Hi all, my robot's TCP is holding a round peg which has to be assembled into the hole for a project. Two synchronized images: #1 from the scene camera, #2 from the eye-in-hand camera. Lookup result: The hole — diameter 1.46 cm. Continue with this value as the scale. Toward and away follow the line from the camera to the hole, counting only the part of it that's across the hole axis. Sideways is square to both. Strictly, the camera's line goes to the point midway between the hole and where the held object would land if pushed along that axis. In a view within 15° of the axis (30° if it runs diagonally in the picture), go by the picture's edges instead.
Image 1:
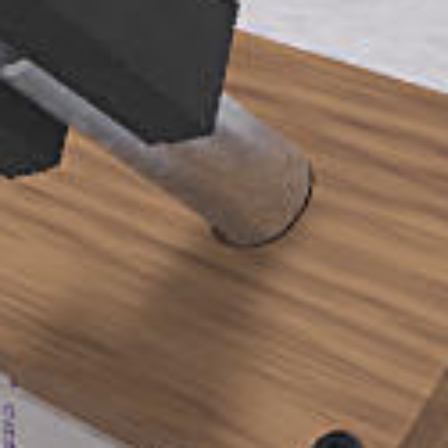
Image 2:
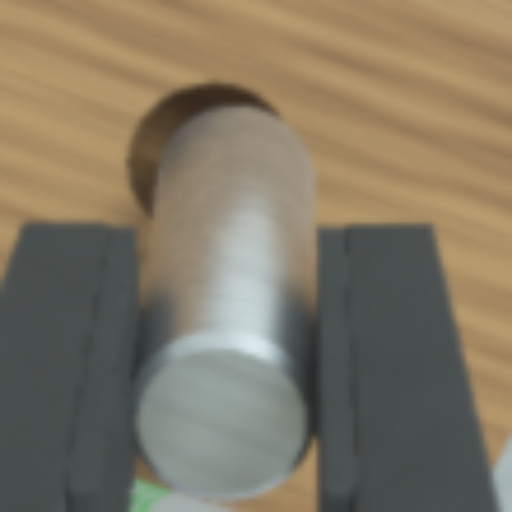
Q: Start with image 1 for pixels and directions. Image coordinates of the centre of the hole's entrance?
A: (259, 196)
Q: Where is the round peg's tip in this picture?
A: (269, 197)
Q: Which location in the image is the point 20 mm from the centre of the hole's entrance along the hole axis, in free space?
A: (173, 109)
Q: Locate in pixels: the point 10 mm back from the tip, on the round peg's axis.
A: (217, 159)
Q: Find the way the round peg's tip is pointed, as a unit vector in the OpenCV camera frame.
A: [0.63, 0.43, 0.64]
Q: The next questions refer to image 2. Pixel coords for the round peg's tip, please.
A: (236, 174)
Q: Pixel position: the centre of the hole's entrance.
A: (210, 162)
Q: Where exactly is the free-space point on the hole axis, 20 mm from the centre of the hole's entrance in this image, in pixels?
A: (236, 250)
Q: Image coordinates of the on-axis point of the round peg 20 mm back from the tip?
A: (230, 275)
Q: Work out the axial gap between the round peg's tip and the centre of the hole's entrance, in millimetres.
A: 1.0
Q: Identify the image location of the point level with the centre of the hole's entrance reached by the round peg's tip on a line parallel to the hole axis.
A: (235, 170)
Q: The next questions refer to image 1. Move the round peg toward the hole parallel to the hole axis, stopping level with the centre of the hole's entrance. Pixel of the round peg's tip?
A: (273, 201)
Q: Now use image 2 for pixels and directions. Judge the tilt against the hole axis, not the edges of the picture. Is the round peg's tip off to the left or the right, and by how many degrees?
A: The right, 8°
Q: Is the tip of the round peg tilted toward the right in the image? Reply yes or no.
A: yes
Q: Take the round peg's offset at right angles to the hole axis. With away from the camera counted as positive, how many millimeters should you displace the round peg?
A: -1.5 mm
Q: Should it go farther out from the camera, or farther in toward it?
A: Farther in toward the camera, 1.5 mm.
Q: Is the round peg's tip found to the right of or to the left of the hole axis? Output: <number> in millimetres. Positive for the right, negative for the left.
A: 1.8
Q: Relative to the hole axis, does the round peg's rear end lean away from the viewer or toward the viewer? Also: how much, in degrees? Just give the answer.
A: 0°
